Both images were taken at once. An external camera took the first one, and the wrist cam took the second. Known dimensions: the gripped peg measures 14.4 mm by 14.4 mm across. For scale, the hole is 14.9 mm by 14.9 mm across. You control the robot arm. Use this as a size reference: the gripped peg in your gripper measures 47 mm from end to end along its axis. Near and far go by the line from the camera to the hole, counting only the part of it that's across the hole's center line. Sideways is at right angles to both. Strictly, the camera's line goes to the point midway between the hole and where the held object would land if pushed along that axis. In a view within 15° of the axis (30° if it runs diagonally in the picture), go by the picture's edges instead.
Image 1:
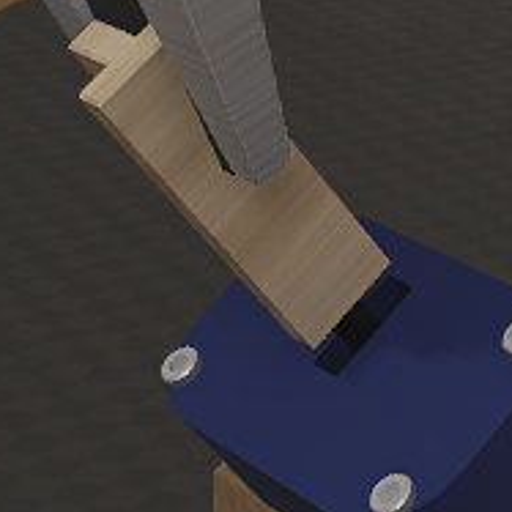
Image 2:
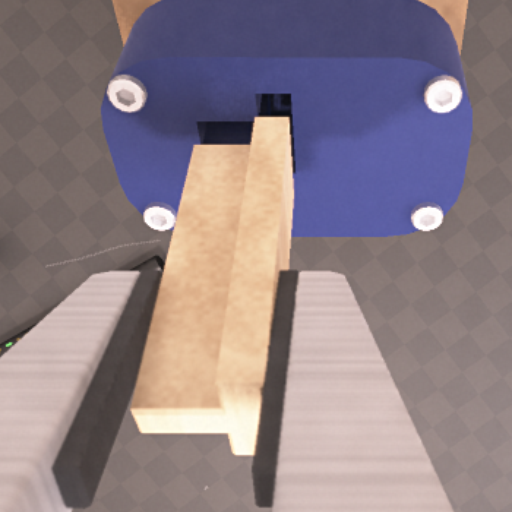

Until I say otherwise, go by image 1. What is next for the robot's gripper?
It's lined up and straight, so guide it straight in.
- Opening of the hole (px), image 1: (341, 314)
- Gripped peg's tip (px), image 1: (322, 290)
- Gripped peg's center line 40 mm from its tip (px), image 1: (144, 83)
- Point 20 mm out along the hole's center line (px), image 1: (259, 217)
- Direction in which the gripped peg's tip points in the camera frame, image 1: [0.39, 0.69, 0.61]
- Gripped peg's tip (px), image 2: (244, 155)
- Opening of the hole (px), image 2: (246, 135)
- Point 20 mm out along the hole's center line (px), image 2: (232, 221)
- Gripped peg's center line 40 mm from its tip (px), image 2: (210, 372)
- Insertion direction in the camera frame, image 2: [0.00, -0.75, 0.67]
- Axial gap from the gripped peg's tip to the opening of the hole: 5.1 mm
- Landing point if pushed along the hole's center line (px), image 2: (247, 135)
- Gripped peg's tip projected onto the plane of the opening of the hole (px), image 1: (342, 314)
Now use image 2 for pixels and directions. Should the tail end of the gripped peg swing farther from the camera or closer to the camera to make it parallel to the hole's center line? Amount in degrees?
0°
